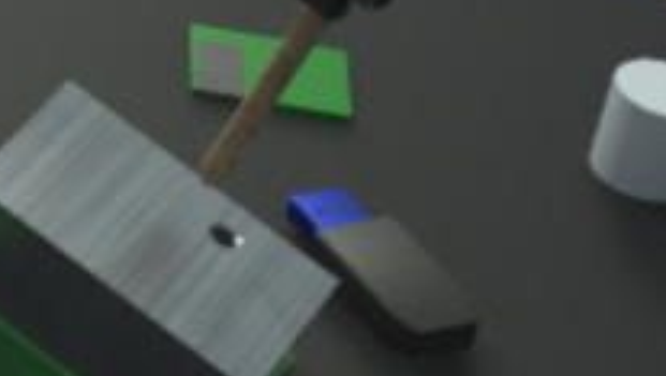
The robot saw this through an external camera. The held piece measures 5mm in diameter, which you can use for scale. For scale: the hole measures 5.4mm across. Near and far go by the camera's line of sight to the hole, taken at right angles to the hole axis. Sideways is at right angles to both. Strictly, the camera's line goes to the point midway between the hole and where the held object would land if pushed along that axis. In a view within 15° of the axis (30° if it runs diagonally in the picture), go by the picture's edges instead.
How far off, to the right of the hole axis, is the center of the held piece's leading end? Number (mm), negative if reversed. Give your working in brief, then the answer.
Tip at (206, 182), hole at (224, 235)
Gap along the axis ≈ 6.7 mm
Pushed straight in, it lands at (188, 208)
Its miss has a component of 44.7 px to the left
Scale that way ≈ 5.83 px/mm
Offset = 44.7 / 5.83 = 7.7 mm
Final answer: -7.7
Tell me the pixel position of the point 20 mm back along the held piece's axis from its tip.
(257, 104)
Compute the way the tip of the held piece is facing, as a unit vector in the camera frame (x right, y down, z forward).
[-0.37, 0.72, 0.58]
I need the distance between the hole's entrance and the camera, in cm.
67.2 cm
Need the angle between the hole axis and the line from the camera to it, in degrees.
54
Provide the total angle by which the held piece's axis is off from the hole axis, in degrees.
2
